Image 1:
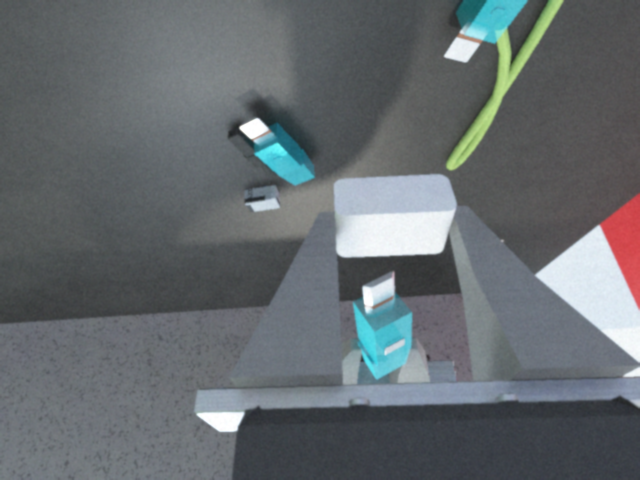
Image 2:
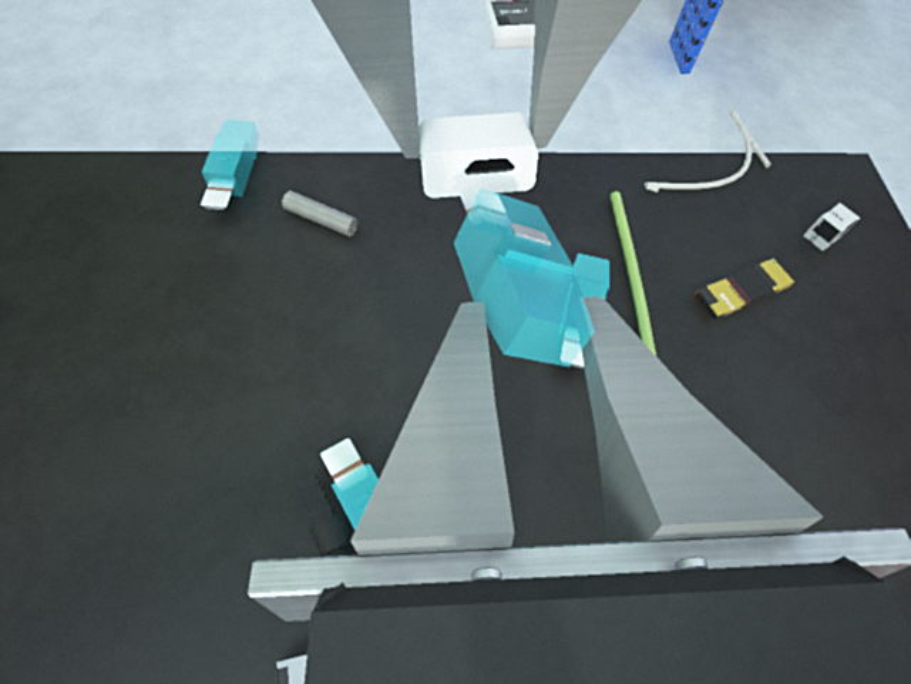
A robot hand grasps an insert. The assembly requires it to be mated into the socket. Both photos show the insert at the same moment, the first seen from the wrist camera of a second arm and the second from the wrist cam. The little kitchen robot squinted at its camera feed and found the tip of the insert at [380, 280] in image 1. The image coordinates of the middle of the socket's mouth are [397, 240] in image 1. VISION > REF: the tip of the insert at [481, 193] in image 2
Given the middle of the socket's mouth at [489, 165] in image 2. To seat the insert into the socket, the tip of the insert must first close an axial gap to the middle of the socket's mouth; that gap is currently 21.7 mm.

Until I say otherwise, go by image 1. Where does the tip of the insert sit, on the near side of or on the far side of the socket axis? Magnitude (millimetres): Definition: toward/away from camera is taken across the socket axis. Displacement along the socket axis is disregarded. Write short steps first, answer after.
Image 1: tip at [380, 280], socket at [397, 240]
Image 2: tip at [481, 193], socket at [489, 165]
Let g be the gap along the axis, d the offset away from image 1's camera, and s the offset to the right in image 1
s ≈ -4.8 mm
In image 1 it looks 17.9 mm out along the axis: 0.64 g - 0.77 d - 0.02 s = 17.9
In image 2 it looks 7.7 mm out along the axis: 0.55 g + 0.83 d = 7.7
Solving: g = 21.7 mm, d = -5.1 mm
Answer: 5.1 mm to the near side

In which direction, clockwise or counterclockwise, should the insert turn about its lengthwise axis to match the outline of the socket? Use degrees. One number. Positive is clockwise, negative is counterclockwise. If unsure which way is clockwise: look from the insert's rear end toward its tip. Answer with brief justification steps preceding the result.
Across its tip, its midline runs from [365, 287] to [394, 273]
Matched to the socket, that would run from [363, 282] to [397, 279]
So it's rolled about 26° clockwise
Answer: -26

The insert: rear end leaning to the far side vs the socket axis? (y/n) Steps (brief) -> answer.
Tip at [380, 280]
50 mm back along its center line: [384, 341]
If it were straight, that would be at [373, 332]
The difference has a component of 7.6 px to the near side
At about 1.77 px/mm, that's 7.6 / 1.77 = 4.3 mm
Its rear end leans asin(4.3 / 50) = 5° that way, so its tip points to the far side
Answer: no

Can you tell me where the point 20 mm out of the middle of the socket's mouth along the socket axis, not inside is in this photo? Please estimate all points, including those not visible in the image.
[393, 270]

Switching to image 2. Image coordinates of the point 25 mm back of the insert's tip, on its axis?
[500, 234]

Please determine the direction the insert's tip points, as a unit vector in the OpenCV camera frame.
[-0.19, -0.68, 0.71]

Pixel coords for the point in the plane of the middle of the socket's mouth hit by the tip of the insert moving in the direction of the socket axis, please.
[473, 157]

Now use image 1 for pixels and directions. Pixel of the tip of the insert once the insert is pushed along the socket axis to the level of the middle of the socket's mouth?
[383, 249]

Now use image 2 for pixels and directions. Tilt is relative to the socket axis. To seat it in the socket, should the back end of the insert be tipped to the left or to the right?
left
